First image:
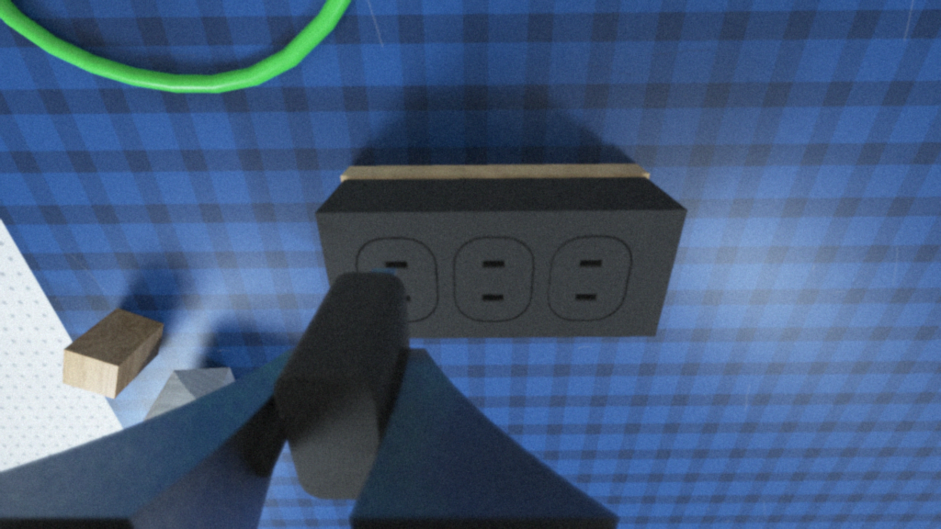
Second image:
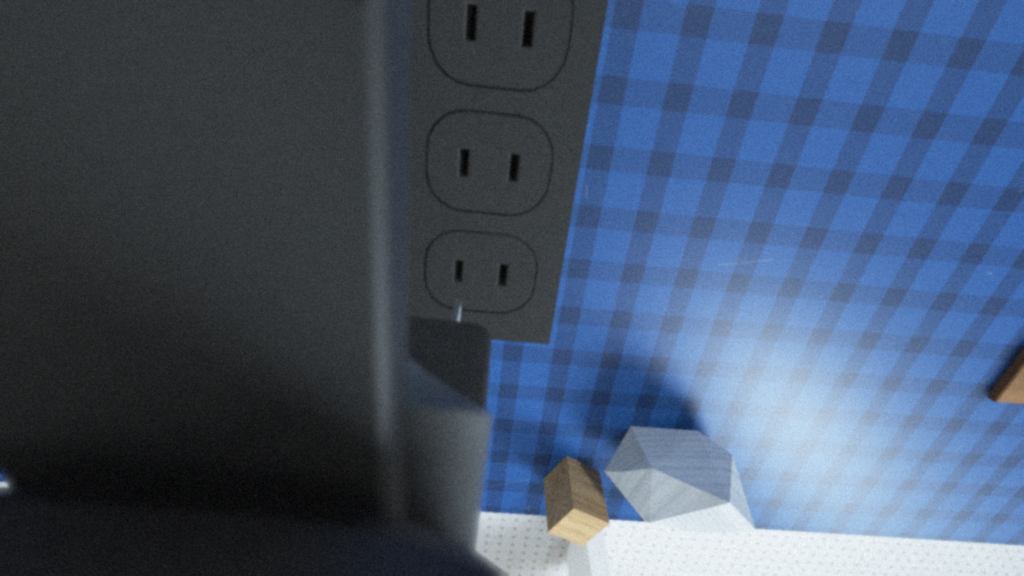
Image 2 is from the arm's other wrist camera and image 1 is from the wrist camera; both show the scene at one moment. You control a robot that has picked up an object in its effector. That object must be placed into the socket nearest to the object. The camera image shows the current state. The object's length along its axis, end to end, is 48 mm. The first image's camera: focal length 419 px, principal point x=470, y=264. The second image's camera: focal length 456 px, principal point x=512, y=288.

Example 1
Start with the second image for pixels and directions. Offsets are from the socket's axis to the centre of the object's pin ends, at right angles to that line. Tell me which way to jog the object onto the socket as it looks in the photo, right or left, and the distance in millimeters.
Right, 11 millimeters

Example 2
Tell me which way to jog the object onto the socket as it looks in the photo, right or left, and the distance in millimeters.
Right, 11 millimeters

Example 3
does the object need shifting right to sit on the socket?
yes
